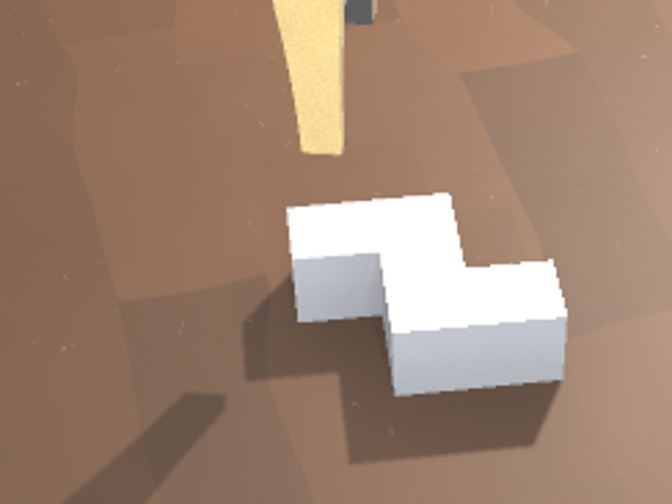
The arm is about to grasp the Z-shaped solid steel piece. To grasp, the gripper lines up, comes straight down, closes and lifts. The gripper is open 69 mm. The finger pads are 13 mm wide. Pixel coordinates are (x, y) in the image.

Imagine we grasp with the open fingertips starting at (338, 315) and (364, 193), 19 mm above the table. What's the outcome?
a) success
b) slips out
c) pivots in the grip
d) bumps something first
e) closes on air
c
